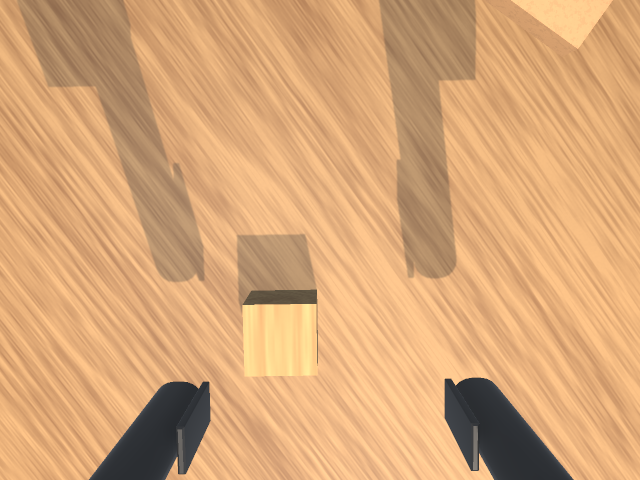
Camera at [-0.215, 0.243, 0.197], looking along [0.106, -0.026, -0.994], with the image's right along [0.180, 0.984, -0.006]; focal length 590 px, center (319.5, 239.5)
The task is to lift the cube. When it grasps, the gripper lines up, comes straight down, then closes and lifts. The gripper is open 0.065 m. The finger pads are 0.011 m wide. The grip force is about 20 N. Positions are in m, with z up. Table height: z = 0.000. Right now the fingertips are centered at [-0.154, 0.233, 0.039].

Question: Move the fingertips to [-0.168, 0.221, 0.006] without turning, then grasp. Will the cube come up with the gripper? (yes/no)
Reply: yes

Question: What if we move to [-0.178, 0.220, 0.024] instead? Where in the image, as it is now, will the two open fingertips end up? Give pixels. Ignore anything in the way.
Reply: [162, 313] and [379, 310]

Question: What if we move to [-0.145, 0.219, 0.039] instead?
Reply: [166, 438] and [398, 435]

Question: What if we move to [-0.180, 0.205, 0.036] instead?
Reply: [94, 325] and [326, 322]

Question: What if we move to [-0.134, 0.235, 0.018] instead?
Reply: [242, 433] and [448, 431]

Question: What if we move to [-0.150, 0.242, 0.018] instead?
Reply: [254, 381] and [462, 378]
